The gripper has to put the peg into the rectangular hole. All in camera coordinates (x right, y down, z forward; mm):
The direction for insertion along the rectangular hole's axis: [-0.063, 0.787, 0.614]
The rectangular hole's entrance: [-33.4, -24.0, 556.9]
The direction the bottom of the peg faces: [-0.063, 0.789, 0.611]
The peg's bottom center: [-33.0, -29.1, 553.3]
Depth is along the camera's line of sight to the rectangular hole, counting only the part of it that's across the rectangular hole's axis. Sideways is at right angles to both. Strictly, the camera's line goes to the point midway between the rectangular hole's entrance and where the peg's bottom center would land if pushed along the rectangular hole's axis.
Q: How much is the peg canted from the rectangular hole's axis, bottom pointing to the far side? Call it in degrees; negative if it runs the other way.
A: 0
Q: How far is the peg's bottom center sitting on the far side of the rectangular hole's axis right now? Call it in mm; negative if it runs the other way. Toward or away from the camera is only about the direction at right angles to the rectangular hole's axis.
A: 0.3
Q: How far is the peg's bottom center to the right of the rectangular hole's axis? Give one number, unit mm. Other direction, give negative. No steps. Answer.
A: 0.0
